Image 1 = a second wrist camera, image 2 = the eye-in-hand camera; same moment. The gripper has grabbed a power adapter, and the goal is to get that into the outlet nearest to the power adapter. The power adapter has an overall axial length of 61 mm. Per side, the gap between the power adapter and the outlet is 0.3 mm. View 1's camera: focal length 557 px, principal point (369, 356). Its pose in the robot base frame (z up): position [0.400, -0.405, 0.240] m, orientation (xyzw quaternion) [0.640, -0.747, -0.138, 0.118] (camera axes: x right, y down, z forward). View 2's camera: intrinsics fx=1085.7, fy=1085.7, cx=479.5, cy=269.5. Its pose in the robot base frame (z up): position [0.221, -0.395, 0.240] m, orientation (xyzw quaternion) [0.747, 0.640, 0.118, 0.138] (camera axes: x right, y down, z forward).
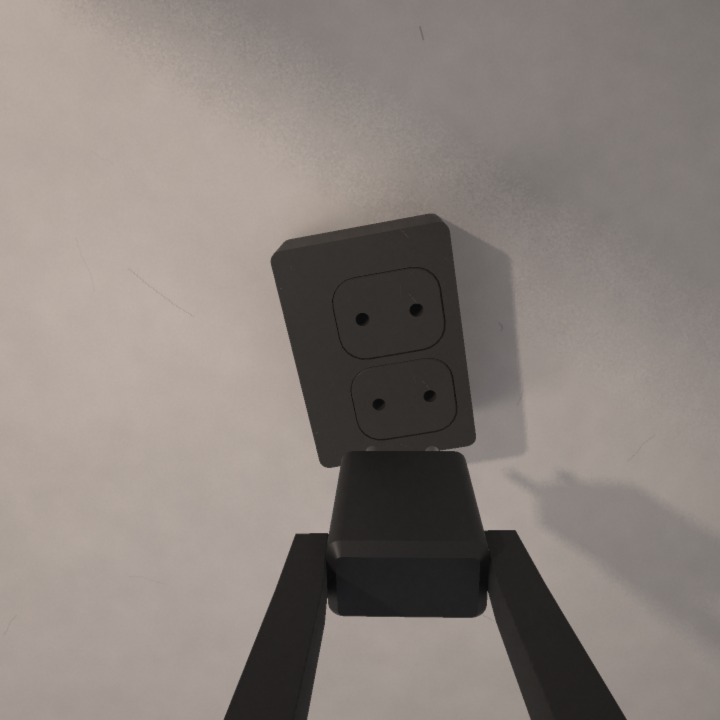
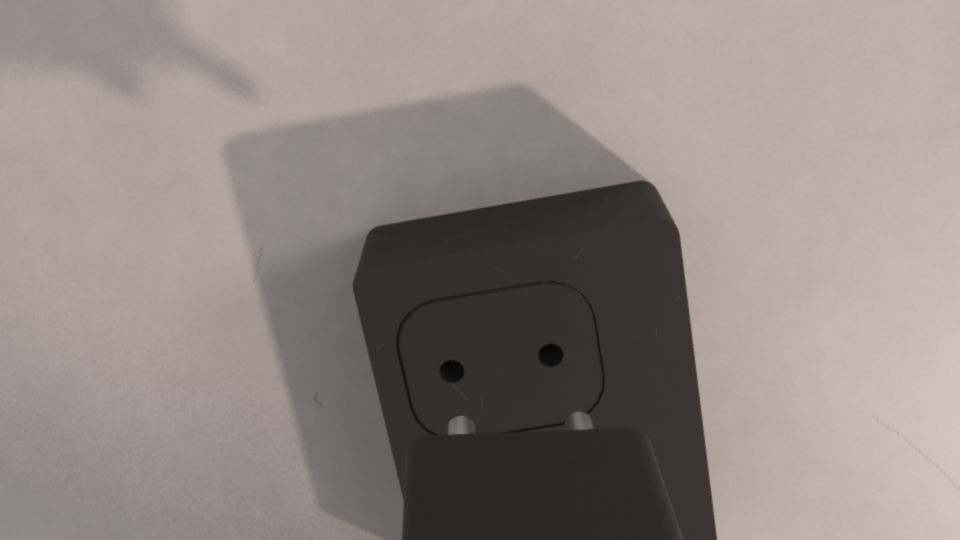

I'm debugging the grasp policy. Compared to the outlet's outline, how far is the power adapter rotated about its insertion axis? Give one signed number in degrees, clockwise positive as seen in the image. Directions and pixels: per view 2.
9°
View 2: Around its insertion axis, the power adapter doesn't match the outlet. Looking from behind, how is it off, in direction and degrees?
Clockwise by 9°
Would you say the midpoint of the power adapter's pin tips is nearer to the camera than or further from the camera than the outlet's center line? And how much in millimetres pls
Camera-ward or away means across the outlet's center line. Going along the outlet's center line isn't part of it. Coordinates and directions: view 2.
Nearer, 4 mm
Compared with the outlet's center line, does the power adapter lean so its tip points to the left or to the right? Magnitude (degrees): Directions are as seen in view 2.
Left, 2°
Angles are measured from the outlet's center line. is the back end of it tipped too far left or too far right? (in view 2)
right
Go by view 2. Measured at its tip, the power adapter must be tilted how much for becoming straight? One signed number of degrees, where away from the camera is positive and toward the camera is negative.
+3°
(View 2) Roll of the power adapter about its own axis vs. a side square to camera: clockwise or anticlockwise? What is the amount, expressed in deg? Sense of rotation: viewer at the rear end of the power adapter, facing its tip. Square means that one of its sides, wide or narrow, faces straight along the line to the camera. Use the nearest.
Clockwise, 6°
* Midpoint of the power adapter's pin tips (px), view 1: (402, 451)
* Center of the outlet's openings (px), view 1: (404, 400)
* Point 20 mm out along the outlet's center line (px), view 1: (407, 426)
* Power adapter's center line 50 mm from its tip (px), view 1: (406, 553)
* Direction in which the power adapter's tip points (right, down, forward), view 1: [0.04, -0.32, 0.95]
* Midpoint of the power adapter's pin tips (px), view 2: (519, 423)
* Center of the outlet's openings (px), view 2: (501, 363)
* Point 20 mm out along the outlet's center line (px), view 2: (503, 414)
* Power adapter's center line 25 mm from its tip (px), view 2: (532, 517)
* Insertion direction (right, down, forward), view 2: [0.00, -0.36, 0.93]
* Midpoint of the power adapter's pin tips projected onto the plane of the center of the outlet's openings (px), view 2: (514, 345)
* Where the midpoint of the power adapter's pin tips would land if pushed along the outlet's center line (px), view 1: (397, 409)
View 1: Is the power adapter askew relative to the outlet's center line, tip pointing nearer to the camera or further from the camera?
Further
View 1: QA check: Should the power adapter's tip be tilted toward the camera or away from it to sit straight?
The tip should be tilted 3° toward the camera.
